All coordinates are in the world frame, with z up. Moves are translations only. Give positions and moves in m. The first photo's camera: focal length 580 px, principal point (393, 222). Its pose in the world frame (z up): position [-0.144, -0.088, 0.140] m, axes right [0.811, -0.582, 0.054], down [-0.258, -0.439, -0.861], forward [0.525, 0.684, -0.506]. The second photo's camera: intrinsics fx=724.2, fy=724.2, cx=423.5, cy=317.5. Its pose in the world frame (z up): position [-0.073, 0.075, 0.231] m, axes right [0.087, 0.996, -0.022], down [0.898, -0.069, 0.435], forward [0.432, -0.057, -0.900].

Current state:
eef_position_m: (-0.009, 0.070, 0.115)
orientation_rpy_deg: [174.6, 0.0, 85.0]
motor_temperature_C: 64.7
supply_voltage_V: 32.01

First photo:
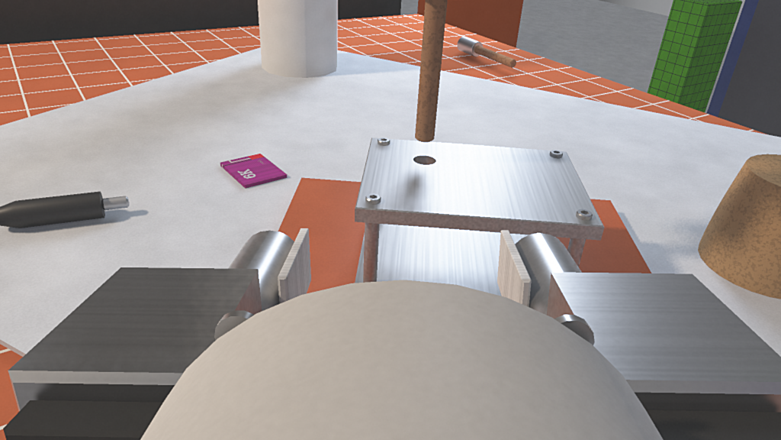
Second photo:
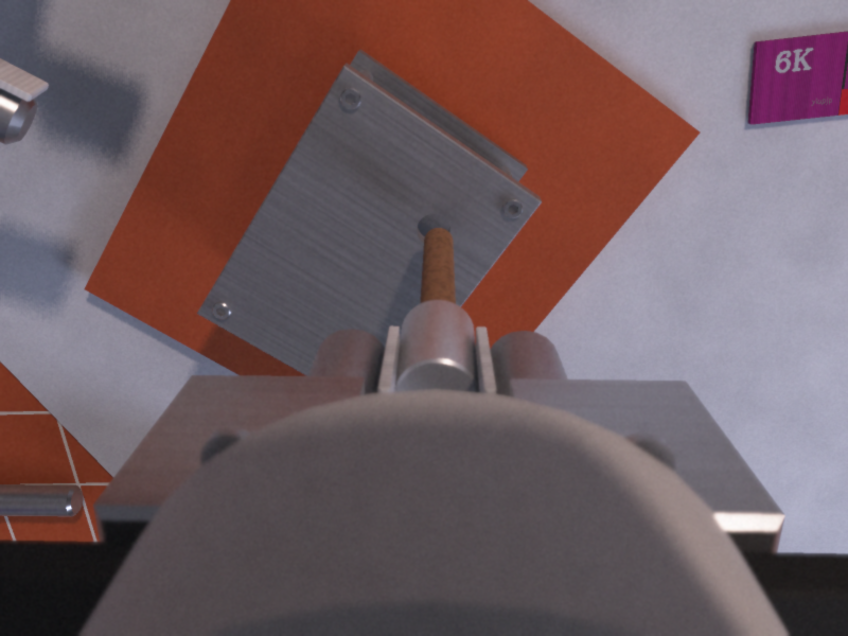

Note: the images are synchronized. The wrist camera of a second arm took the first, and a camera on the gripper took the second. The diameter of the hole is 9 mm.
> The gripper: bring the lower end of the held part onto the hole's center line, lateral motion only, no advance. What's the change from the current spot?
(0.000, -0.001, 0.000)
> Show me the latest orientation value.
[174.6, 0.0, 85.0]
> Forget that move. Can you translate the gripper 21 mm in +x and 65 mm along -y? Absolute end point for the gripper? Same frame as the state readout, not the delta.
(0.012, 0.005, 0.115)
